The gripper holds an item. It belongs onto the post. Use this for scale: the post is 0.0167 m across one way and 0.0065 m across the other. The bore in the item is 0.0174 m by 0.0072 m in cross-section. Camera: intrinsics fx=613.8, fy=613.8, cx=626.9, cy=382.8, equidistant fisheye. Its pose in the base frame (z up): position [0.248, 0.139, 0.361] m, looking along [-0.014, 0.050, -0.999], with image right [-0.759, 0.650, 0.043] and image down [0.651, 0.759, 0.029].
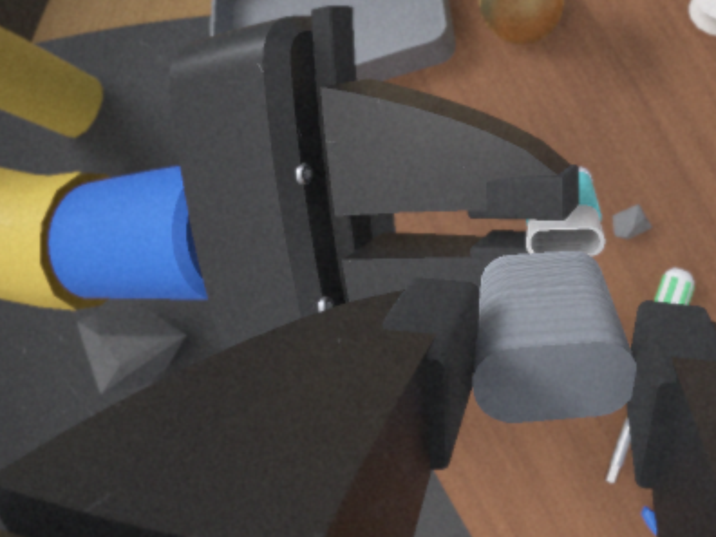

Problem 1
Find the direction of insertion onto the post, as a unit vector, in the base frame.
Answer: [-0.26, -0.42, -0.87]
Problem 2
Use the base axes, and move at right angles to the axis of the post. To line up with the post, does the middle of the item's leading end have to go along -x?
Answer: yes
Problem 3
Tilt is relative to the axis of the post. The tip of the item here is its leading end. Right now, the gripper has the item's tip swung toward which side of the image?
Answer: Left
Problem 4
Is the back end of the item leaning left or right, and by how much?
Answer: Right, 4°
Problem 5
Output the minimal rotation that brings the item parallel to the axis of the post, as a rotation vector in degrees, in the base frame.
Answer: [3, 1, -2]
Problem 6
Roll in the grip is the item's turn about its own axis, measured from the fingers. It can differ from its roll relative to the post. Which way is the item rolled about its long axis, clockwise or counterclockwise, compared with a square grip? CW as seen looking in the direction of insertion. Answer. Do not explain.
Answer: counterclockwise
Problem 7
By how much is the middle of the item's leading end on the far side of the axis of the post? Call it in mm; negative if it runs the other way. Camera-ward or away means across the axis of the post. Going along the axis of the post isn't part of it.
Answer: 0.3
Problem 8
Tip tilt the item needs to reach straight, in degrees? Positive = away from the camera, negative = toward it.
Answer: +2°
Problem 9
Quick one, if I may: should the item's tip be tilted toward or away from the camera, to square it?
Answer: Away
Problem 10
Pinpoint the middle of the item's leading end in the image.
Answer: (541, 282)
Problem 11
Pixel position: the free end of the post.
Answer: (565, 242)
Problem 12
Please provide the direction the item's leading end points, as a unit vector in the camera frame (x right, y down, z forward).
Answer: [-0.18, -0.53, 0.83]
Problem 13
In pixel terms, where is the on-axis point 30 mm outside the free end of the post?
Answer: (569, 296)
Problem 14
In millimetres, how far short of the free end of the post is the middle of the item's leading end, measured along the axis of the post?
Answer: 22.7 mm
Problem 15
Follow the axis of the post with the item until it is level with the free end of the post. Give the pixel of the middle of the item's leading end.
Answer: (543, 244)
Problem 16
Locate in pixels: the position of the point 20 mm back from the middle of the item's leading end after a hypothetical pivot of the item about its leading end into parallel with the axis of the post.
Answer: (540, 331)
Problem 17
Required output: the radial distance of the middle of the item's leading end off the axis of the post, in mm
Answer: 4.7
